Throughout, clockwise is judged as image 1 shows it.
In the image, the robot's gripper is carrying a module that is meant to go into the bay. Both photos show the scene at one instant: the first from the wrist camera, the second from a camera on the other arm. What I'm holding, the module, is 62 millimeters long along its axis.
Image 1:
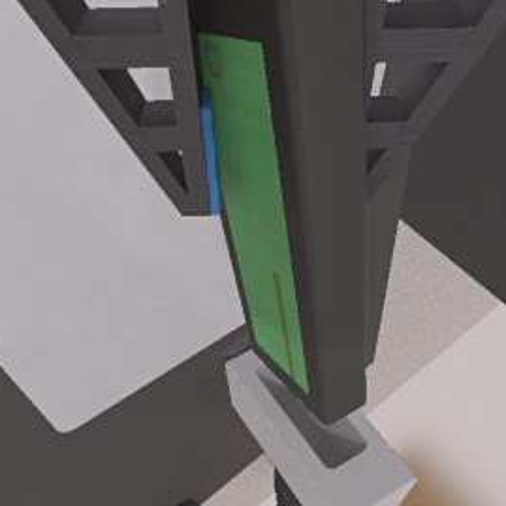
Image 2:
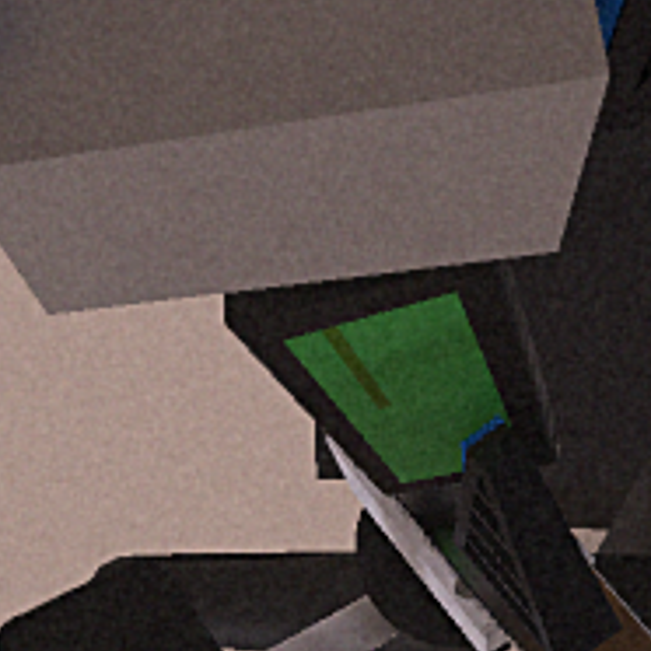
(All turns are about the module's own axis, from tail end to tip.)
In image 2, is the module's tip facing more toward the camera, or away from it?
toward
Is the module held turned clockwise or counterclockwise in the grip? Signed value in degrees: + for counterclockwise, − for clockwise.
30
